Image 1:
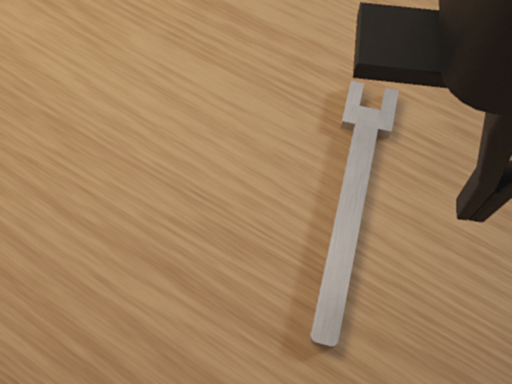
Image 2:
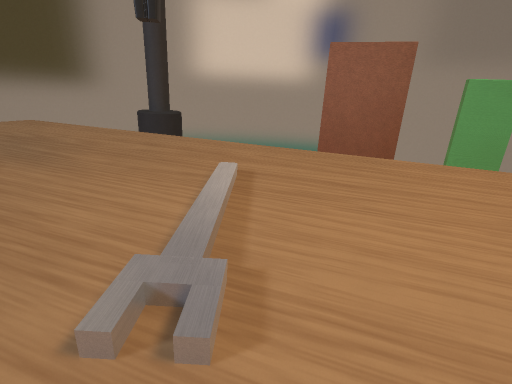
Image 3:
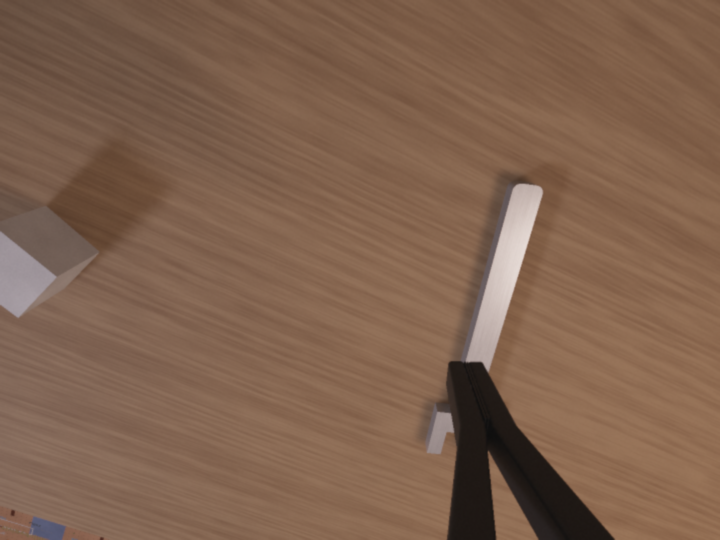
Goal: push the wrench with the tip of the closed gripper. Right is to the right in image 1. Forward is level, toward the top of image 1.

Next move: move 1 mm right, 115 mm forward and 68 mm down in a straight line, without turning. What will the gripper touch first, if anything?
Nothing
